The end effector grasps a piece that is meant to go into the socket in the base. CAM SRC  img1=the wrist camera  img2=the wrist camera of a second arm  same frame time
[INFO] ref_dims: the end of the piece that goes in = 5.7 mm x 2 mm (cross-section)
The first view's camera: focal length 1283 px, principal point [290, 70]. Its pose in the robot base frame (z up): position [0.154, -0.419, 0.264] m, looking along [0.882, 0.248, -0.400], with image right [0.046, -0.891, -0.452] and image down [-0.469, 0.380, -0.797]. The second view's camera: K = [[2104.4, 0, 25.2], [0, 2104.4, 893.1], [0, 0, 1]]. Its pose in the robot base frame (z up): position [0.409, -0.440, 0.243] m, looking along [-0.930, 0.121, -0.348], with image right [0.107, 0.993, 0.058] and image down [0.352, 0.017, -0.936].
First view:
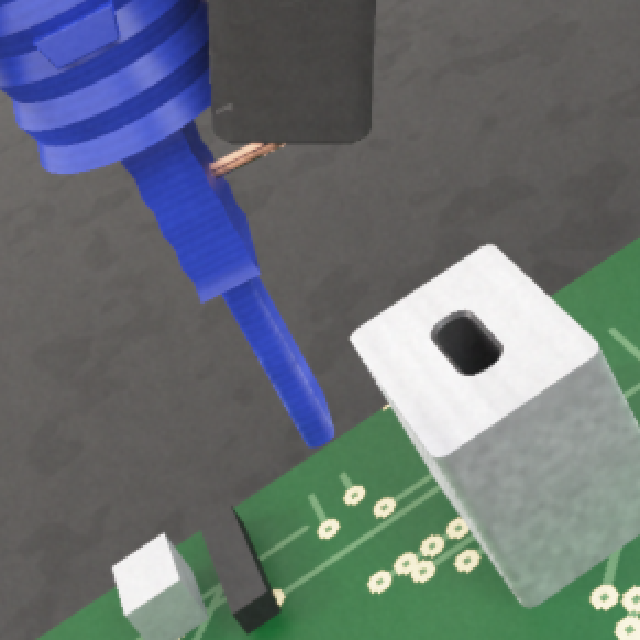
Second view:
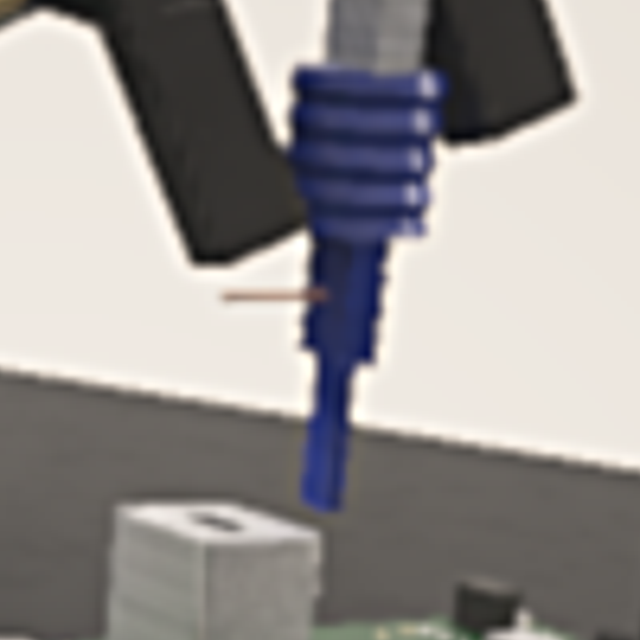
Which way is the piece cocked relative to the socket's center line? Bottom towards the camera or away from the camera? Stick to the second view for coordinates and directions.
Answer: Away
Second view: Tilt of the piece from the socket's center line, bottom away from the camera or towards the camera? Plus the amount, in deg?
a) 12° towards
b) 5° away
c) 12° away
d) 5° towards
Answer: b
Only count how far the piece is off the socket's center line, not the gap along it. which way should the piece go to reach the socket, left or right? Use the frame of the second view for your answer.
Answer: left
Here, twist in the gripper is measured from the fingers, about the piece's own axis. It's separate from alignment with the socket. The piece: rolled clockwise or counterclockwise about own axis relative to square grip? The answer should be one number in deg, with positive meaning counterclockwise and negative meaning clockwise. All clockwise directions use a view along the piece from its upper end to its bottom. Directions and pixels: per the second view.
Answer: 9
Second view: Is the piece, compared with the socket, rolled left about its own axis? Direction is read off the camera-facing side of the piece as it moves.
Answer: Yes
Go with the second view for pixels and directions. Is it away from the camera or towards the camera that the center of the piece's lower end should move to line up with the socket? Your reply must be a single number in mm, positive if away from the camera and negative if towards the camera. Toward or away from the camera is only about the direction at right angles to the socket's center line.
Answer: -6.4
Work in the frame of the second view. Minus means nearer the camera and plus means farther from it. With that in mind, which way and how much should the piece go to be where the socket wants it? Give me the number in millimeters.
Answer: -6.4 mm
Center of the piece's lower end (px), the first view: [316, 421]
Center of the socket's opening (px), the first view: [465, 341]
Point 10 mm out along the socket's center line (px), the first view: [403, 230]
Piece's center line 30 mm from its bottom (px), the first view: [99, 32]
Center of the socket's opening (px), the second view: [217, 522]
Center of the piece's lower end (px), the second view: [320, 505]
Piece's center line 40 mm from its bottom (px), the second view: [371, 41]
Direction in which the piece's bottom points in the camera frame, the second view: [-0.05, 0.90, 0.43]
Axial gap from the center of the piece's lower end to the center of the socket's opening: 1.2 mm
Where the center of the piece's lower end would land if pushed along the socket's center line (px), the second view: [318, 518]
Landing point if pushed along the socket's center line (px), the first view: [324, 433]
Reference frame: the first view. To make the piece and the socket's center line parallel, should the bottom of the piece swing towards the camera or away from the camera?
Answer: Away
